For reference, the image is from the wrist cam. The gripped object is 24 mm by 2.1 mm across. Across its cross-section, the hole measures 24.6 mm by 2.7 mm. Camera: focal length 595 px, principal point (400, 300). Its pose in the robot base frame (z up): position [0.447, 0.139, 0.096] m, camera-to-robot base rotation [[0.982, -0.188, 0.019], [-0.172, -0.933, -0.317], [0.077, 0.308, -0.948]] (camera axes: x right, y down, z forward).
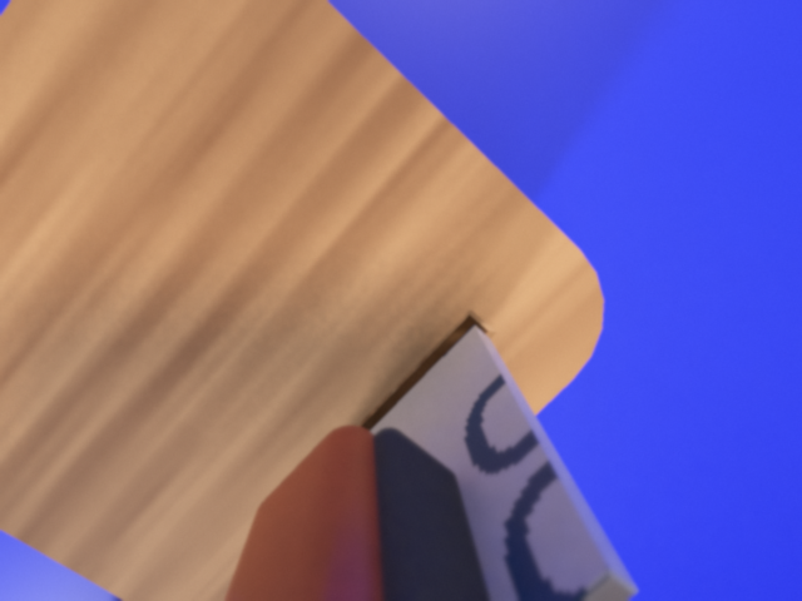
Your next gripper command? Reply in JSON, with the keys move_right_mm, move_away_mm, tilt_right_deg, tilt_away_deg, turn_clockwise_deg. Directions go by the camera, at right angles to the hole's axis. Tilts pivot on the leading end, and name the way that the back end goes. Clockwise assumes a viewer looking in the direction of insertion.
{"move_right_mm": 0.0, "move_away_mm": 0.1, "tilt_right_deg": 0, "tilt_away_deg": 0, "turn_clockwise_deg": 0}

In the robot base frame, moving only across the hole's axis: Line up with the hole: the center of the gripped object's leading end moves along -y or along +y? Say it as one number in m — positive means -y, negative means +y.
0.0001

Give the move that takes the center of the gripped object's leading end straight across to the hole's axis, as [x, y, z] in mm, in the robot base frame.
[0.0, -0.1, 0.0]

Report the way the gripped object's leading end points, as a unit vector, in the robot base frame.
[0.00, 0.00, -1.00]

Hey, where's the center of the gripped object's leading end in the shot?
(397, 416)

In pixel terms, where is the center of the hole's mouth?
(396, 409)

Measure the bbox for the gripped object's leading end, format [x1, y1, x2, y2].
[311, 324, 489, 500]

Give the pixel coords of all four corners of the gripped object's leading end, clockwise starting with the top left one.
(473, 324), (489, 337), (327, 500), (311, 489)

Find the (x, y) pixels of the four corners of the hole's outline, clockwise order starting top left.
(470, 316), (489, 332), (328, 495), (308, 482)

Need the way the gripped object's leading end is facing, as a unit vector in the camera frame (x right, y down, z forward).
[-0.08, -0.31, 0.95]

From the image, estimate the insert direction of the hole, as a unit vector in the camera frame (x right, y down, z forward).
[-0.08, -0.31, 0.95]

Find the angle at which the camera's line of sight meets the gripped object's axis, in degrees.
29 degrees

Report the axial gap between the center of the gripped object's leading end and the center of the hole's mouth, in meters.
0.0015 m

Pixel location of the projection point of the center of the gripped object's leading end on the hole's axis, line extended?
(397, 417)

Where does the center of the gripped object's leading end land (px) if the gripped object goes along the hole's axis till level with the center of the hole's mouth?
(396, 408)
